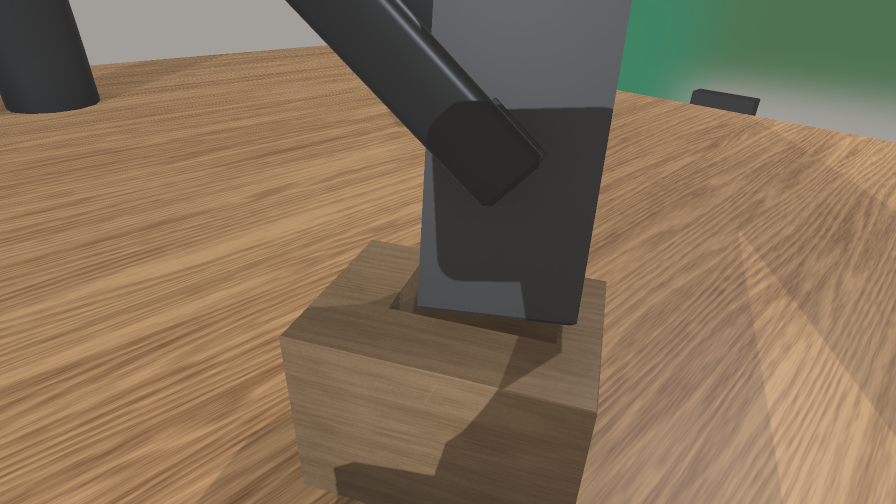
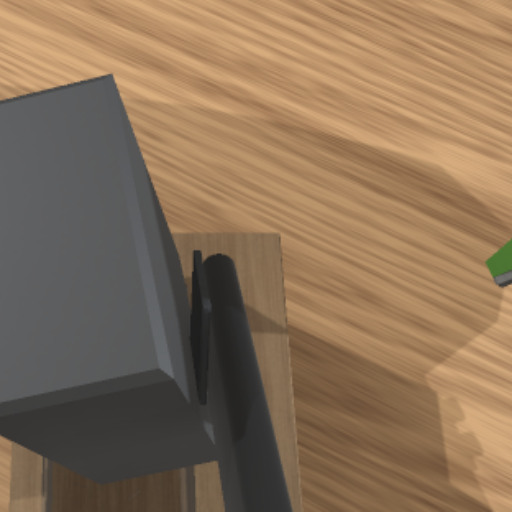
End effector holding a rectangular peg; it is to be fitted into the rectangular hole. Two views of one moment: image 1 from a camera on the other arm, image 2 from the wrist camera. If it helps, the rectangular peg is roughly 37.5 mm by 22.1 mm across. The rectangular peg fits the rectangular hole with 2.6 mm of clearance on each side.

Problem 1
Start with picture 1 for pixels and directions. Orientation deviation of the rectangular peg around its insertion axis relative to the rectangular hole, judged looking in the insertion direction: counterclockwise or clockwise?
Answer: counterclockwise
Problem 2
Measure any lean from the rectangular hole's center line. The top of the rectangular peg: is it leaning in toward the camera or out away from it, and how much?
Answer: Out away from the camera, 10 degrees
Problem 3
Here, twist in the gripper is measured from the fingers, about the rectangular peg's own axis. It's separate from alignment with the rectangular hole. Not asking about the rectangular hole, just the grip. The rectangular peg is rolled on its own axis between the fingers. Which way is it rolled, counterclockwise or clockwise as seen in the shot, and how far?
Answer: Counterclockwise, 10°
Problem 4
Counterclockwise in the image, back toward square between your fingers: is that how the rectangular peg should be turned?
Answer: No
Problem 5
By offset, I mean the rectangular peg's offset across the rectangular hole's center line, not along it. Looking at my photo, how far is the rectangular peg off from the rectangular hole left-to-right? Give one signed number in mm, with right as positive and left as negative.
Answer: +4 mm
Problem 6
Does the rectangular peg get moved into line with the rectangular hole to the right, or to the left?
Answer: left
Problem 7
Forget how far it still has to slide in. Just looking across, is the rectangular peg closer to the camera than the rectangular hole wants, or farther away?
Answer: closer
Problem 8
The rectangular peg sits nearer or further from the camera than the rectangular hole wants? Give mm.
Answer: Nearer, 5 mm.
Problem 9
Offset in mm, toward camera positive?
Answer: 5 mm
